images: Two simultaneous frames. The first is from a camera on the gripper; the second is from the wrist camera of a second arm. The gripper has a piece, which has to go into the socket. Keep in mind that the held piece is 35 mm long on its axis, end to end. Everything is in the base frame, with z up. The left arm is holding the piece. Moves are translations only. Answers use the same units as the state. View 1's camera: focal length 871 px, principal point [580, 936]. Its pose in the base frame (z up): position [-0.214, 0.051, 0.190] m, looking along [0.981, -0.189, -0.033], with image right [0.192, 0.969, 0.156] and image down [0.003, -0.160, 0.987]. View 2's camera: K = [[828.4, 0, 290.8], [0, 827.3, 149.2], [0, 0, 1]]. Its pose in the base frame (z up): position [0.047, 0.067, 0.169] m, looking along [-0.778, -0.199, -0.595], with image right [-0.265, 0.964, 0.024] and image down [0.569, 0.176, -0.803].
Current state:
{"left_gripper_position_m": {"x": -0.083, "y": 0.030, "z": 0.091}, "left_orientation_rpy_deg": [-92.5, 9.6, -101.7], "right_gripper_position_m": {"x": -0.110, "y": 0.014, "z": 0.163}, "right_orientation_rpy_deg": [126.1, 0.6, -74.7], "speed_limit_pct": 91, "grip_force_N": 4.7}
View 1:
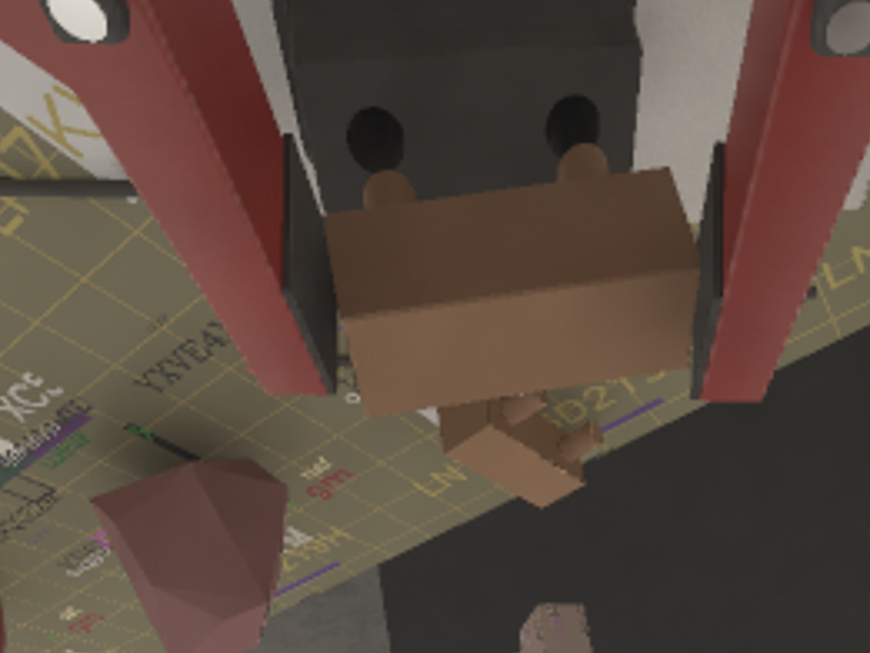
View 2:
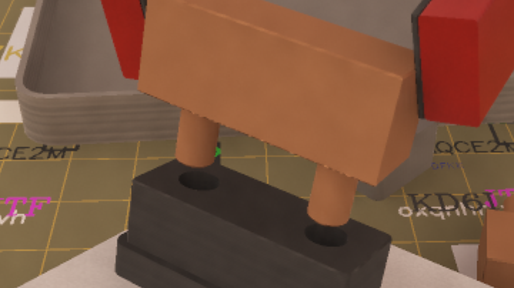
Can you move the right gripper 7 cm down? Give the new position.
{"x": -0.110, "y": 0.014, "z": 0.093}
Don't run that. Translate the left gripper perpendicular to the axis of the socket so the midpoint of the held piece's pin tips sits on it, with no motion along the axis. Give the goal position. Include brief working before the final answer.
Now at {"x": -0.083, "y": 0.030, "z": 0.091}
Move by {"x": -0.003, "y": 0.000, "z": -0.001}
x: -0.083 - 0.003 = -0.086
y: 0.030 + 0.000 = 0.030
z: 0.091 - 0.001 = 0.090
Answer: {"x": -0.086, "y": 0.030, "z": 0.090}
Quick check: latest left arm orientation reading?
[-92.5, 9.6, -101.7]
